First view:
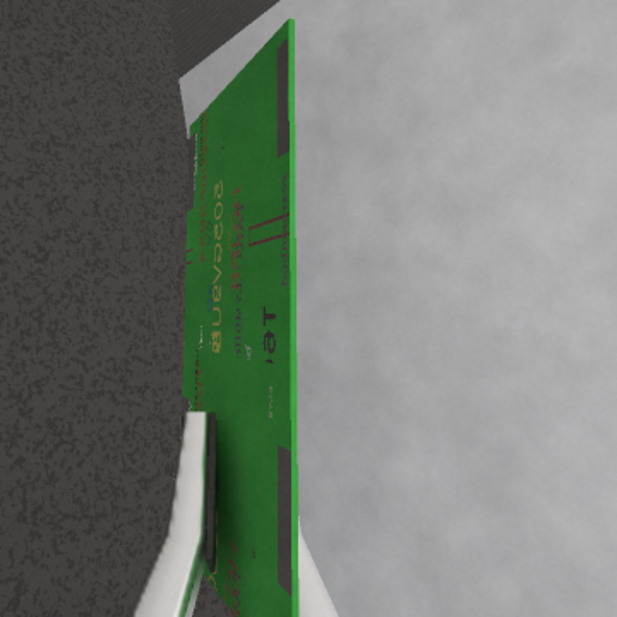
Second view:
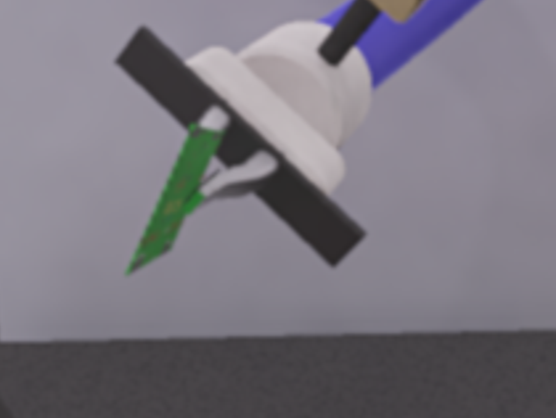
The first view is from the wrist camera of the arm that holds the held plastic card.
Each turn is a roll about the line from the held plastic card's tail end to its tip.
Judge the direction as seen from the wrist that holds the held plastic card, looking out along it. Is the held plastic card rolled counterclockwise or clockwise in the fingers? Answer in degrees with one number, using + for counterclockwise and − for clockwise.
-19
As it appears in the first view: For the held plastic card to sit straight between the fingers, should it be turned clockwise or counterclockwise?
counterclockwise
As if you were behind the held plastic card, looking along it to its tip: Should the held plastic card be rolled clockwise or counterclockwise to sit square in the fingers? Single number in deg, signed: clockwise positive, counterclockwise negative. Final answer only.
-19
